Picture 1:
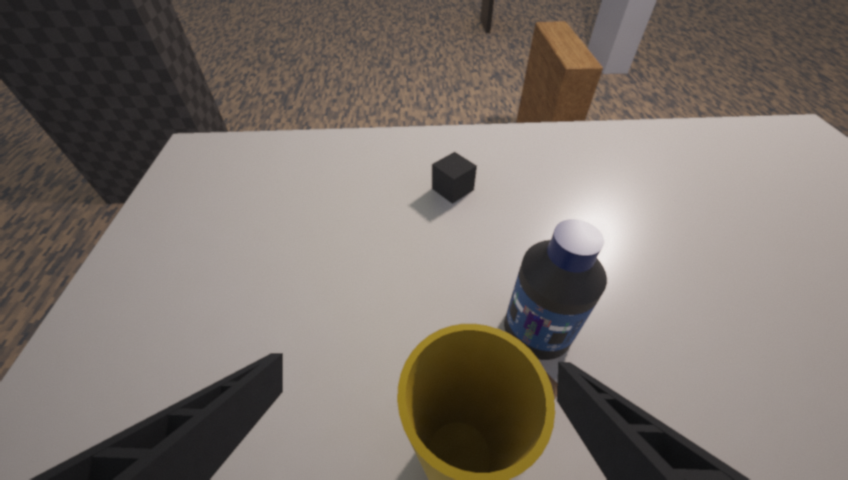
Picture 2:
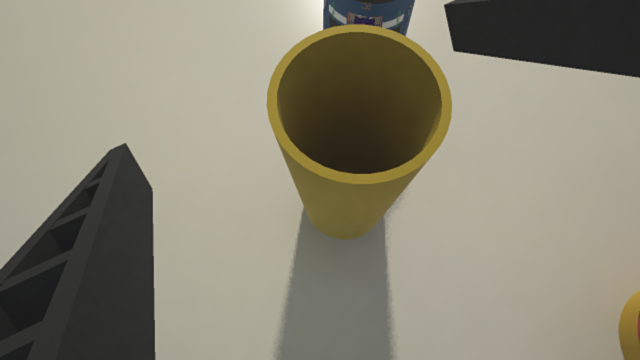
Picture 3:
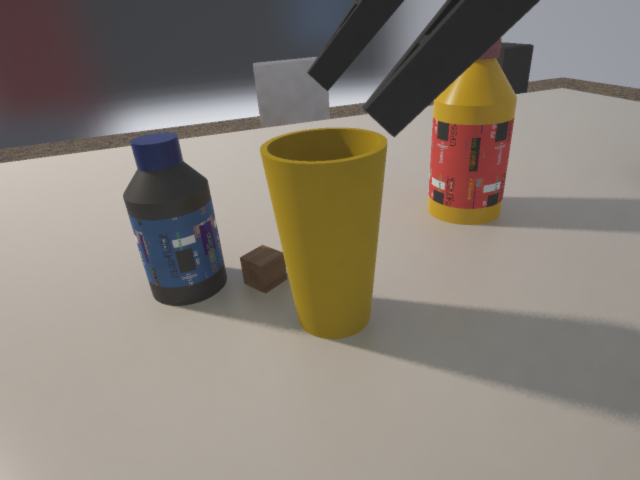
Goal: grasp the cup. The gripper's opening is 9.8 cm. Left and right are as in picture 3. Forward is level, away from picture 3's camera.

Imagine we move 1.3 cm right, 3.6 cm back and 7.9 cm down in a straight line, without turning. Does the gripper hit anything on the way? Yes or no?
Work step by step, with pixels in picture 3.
Path of the gripper's tip: [340, 97] to [381, 292]
Height above the table: 13.5 cm to 5.6 cm
After 3.4 cm, a finger hits the cup at [355, 130].
Answer: Yes
